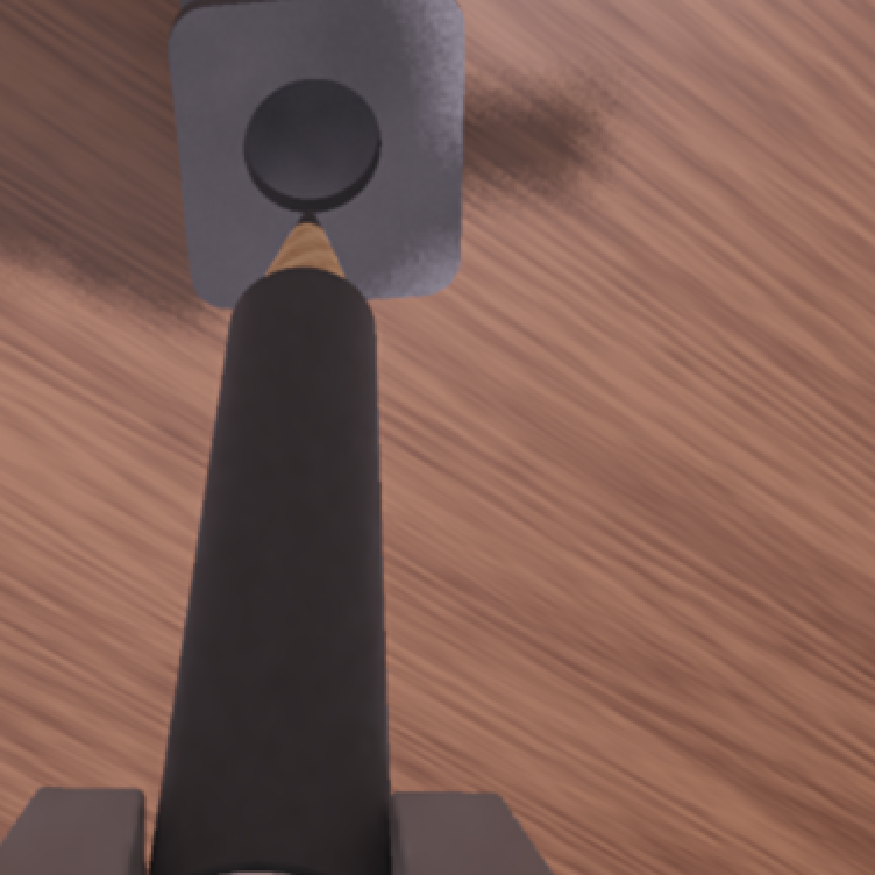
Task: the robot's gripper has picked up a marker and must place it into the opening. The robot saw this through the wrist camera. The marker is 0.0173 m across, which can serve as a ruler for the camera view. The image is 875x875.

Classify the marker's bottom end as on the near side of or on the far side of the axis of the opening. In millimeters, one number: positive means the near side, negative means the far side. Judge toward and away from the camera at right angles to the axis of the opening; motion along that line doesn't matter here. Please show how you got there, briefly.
Leading end at (308, 215), opening at (312, 147)
Gap along the axis ≈ 11.9 mm
Pushed straight in, it lands at (307, 184)
Its miss has a component of 35.7 px to the far side
Scale that way ≈ 6.84 px/mm
Offset = 35.7 / 6.84 = 5.2 mm
Final answer: -5.2
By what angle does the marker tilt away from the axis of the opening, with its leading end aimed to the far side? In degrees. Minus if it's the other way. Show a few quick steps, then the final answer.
Leading end at (308, 215)
50 mm back along its center line: (298, 398)
If it were straight, that would be at (319, 390)
The difference has a component of 6.1 px to the far side
At about 8.14 px/mm, that's 6.1 / 8.14 = 0.7 mm
Its tail end leans asin(0.7 / 50) = 1° that way, so its leading end points to the near side
Final answer: -1
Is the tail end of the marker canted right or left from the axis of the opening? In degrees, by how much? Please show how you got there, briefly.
Leading end at (308, 215)
50 mm back along its center line: (298, 398)
If it were straight, that would be at (319, 390)
The difference has a component of 21.5 px left
At about 9.26 px/mm, that's 21.5 / 9.26 = 2.3 mm
Its tail end leans asin(2.3 / 50) = 3° that way, so its leading end points right
Final answer: left, 3°
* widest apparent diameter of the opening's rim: 139 px
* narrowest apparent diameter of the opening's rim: 133 px
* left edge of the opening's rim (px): (243, 154)
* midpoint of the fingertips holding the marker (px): (266, 871)
